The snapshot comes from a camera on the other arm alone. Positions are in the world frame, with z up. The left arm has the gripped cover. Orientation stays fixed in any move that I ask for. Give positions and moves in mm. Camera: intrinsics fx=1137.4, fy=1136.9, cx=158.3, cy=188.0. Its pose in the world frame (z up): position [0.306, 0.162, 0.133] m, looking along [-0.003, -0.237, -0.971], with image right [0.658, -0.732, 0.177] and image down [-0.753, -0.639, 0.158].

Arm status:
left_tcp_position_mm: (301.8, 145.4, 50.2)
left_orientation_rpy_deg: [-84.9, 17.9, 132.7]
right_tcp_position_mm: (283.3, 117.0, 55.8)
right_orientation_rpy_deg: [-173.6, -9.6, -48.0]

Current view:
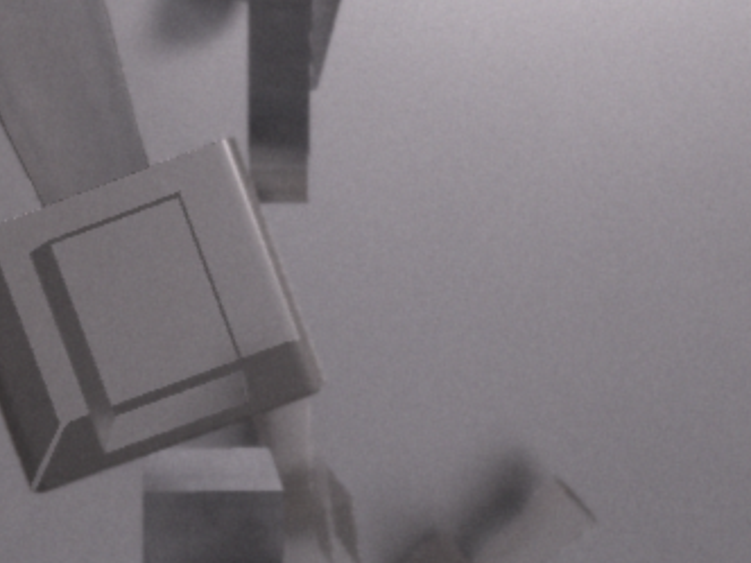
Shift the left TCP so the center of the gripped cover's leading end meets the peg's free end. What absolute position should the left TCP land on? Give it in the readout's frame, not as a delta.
(299.5, 139.8, 48.9)
